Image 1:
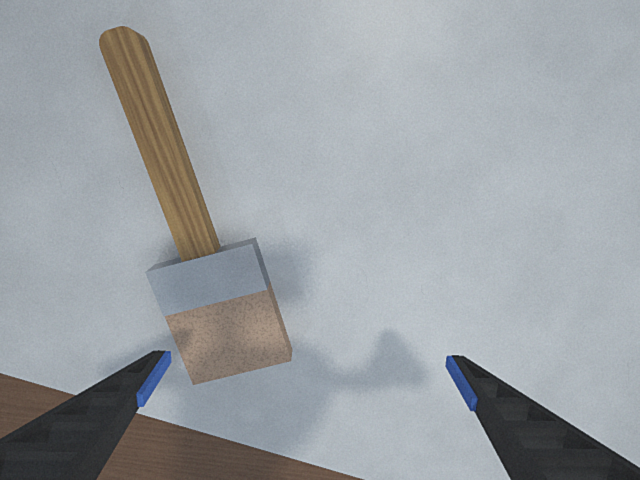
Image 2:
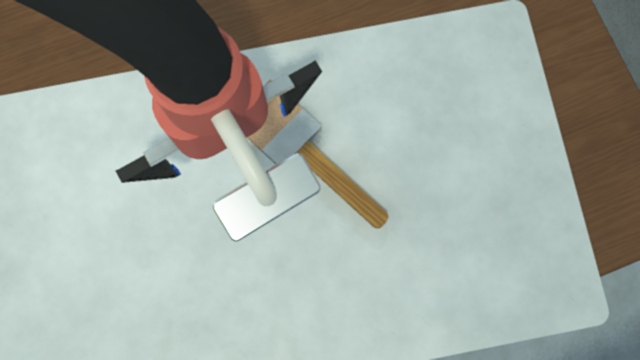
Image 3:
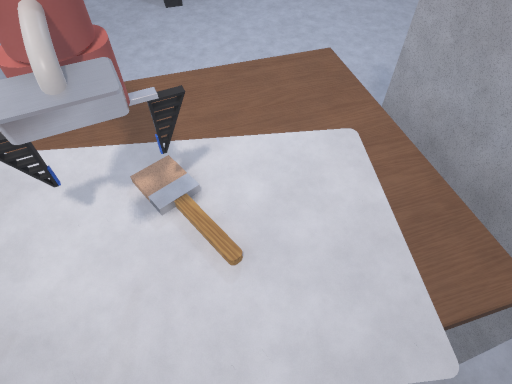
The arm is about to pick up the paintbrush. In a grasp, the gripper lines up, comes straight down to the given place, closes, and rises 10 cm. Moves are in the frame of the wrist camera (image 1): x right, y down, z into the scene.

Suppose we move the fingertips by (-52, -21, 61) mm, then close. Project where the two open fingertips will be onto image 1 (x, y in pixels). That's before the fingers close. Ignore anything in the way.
(119, 283) and (314, 287)

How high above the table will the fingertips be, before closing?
7 mm

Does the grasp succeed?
Yes.
